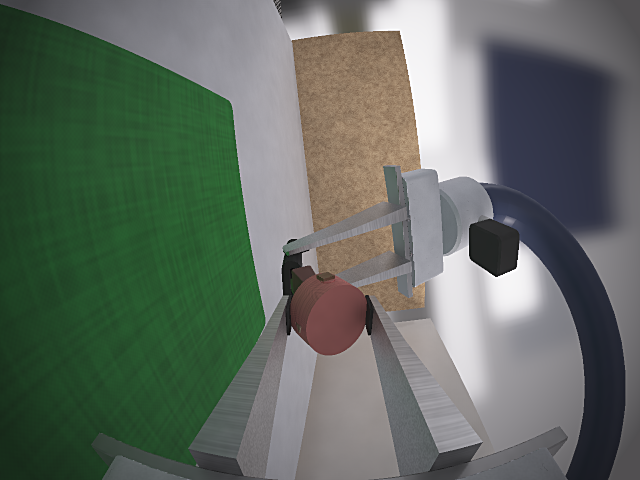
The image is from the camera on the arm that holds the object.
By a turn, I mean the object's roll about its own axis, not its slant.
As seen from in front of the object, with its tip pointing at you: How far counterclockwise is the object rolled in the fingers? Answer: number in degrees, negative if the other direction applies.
-4

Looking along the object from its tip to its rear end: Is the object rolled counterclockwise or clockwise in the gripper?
Clockwise

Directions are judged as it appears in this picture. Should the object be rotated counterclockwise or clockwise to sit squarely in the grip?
Clockwise

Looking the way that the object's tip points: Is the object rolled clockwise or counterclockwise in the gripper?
Counterclockwise
